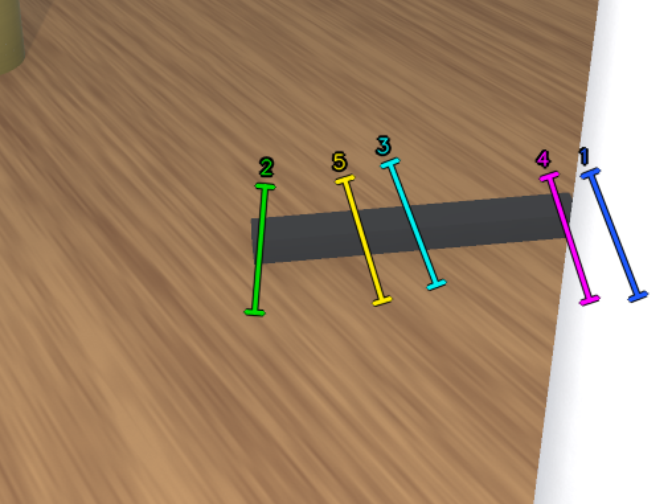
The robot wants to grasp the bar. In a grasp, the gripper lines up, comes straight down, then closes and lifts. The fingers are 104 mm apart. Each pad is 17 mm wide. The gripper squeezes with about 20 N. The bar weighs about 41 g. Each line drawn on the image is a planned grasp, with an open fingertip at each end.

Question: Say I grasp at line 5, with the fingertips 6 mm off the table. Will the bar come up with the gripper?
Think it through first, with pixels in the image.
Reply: Open fingertips: (344, 179) and (382, 301)
Way in: clear.
The fingers overlap it by 8 mm from their tips.
Width at the pads: 20 mm
Once gripped, the pads press on it head-on.
Weight: about 41 g
Center of mass: (414, 227), 27 mm horizontally from the middle of where it's gripped
The pads can hold that.
Answer: Yes.
